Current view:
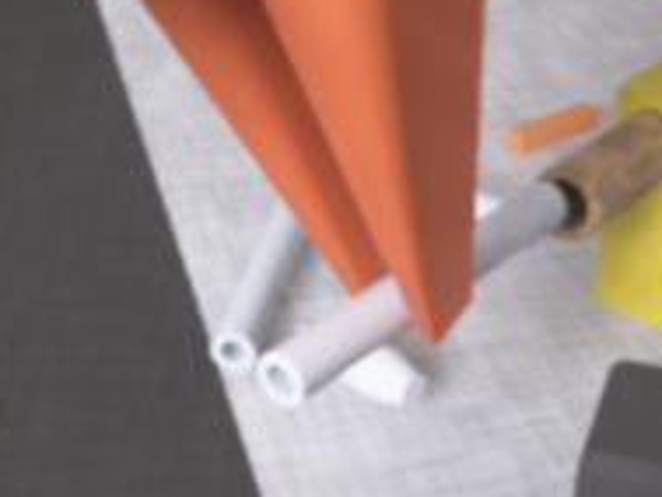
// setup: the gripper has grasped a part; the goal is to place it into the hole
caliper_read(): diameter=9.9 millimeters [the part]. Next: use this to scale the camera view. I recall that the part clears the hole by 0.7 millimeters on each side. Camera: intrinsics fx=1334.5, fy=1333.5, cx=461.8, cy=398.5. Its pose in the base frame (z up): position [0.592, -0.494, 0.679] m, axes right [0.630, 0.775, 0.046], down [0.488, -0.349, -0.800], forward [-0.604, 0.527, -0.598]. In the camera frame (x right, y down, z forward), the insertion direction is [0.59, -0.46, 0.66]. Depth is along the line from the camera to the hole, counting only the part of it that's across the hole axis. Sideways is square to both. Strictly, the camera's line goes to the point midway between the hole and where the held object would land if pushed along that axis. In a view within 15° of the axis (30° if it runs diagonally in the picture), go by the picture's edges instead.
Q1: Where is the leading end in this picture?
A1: [545, 204]

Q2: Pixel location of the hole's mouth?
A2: [564, 204]

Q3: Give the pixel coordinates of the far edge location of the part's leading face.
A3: [530, 214]

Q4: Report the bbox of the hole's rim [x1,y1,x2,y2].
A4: [541, 179, 587, 230]

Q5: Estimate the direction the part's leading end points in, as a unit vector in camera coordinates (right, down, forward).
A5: [0.59, -0.46, 0.66]

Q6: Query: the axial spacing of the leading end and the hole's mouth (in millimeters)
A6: 7.7 mm

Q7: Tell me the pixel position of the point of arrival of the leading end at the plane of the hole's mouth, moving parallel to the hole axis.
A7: [566, 190]

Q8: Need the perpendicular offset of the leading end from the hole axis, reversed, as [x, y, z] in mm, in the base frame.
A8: [-0.1, 0.0, -3.3]

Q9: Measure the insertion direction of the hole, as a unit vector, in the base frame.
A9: [-0.25, 0.97, 0.00]

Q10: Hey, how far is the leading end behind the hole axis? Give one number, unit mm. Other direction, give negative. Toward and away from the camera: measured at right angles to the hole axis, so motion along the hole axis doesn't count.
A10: -2.5

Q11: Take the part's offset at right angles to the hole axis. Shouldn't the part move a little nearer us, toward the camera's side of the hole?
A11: No

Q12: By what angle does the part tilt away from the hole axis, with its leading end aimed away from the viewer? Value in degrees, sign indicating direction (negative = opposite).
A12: 0

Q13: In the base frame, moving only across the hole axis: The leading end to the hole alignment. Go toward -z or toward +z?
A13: -z
